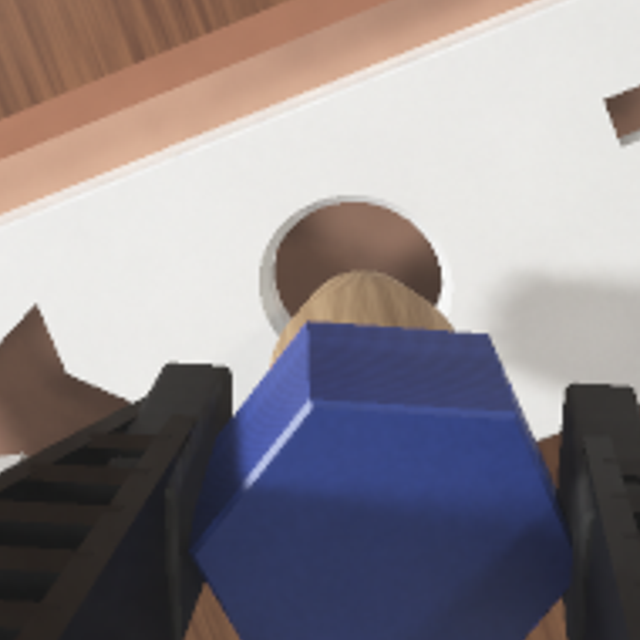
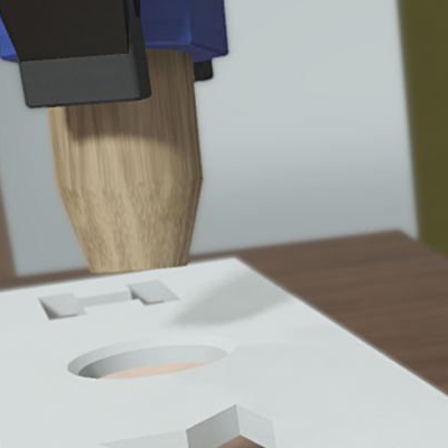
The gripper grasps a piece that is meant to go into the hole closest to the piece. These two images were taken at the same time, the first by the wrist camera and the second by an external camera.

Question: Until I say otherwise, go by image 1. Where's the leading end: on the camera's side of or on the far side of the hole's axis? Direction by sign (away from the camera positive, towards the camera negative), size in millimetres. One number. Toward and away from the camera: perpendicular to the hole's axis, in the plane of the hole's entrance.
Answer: -1.0
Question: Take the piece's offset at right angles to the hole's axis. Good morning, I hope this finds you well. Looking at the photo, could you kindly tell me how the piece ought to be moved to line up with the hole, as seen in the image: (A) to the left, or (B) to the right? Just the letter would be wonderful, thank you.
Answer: A
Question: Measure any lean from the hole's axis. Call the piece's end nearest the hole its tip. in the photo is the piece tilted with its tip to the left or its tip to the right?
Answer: left
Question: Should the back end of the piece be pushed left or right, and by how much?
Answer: Left, 9°
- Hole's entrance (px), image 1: (355, 287)
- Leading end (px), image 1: (361, 325)
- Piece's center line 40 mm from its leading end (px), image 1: (385, 505)
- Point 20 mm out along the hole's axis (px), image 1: (338, 350)
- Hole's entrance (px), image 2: (152, 355)
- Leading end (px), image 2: (139, 269)
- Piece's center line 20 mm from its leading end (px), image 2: (126, 141)
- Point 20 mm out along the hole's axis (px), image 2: (133, 231)
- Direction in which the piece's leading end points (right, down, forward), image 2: [0.07, 0.99, 0.15]
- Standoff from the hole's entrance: 13.7 mm
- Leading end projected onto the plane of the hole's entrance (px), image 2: (152, 352)
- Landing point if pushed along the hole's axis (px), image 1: (371, 284)
